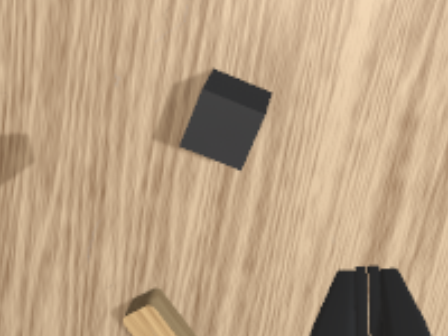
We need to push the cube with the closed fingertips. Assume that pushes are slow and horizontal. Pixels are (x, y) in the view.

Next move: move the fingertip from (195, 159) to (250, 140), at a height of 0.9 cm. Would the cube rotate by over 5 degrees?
Yes
